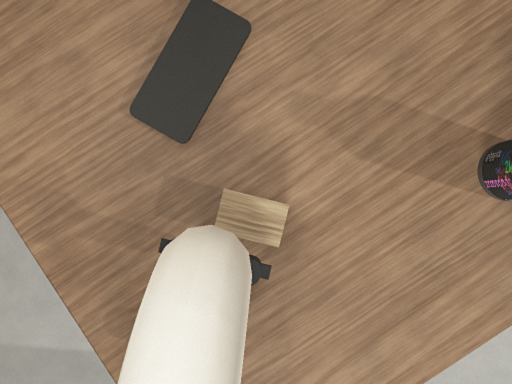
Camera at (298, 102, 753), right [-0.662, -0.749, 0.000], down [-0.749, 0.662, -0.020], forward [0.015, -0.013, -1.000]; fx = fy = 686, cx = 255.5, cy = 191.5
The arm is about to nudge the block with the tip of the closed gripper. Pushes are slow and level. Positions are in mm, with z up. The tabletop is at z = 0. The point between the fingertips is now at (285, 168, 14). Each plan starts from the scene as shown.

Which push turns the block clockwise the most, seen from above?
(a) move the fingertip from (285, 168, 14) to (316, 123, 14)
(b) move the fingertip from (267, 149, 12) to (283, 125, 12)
(a)

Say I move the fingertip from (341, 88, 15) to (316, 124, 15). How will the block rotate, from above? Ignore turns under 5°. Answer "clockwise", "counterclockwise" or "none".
counterclockwise

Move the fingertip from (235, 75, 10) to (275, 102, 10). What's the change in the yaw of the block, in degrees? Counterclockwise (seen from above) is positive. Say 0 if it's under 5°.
0

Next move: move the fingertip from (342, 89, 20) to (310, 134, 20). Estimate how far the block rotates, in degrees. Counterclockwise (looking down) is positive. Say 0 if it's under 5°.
35

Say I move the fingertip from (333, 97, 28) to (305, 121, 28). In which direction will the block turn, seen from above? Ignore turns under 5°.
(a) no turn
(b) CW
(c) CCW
c
